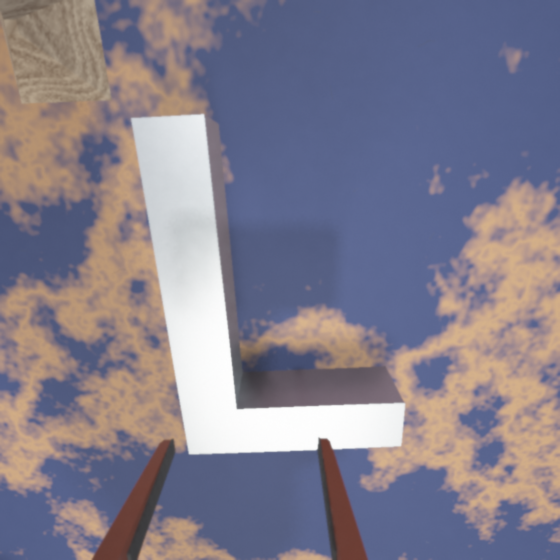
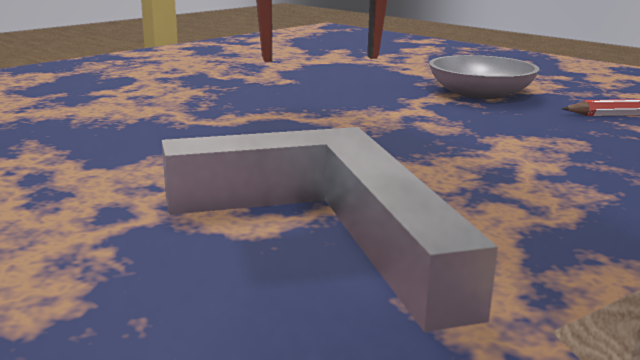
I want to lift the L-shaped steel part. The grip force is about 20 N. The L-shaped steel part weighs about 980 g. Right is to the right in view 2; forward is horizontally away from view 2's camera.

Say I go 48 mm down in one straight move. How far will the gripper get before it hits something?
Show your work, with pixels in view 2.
Path of the gripper's tip: (321, 59) to (319, 176)
Height above the table: 70 mm to 22 mm
After 44 mm, a finger hits the L-shaped steel part at (363, 160).
Answer: About 44 mm
